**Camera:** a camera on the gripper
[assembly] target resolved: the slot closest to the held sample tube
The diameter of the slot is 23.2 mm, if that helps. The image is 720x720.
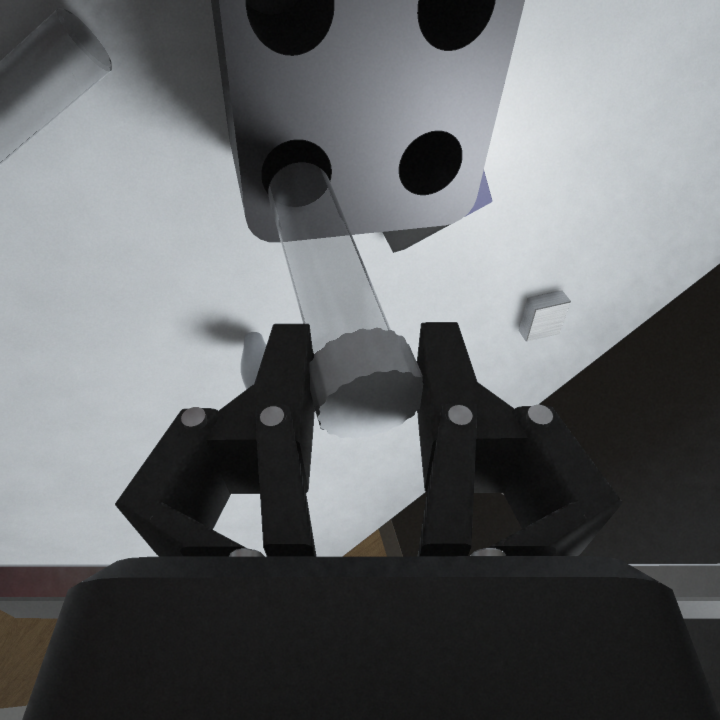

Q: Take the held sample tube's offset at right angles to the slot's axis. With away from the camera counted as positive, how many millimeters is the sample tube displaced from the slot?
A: 4 mm
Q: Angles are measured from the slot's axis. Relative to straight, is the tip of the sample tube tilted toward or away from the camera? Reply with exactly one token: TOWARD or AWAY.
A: TOWARD
